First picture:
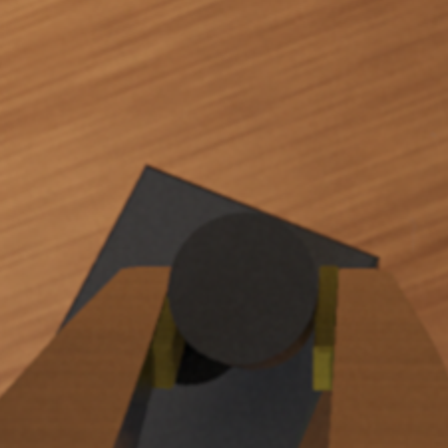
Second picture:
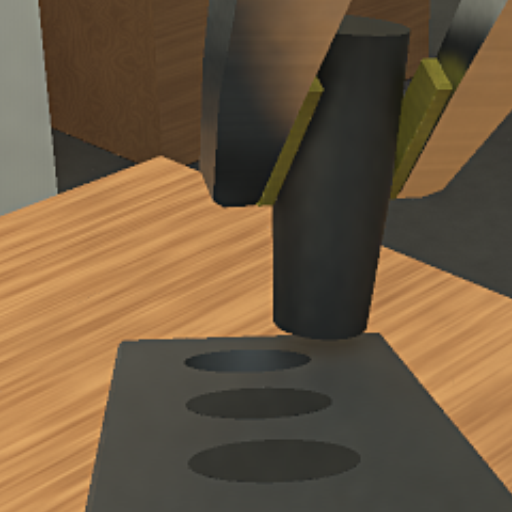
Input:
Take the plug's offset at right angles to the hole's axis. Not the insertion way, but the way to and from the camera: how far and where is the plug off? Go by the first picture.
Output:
3 mm too close to the camera
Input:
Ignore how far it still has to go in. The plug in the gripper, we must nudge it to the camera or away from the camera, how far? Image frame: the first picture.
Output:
Away from the camera, 3 mm.
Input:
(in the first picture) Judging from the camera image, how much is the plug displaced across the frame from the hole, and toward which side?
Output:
9 mm toward the right
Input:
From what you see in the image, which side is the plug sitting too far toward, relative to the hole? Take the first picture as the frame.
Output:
The right
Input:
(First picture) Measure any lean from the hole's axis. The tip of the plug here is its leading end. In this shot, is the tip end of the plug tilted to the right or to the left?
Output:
It's tilted to the right.
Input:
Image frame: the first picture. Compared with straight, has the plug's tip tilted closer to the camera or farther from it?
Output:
Farther from the camera.
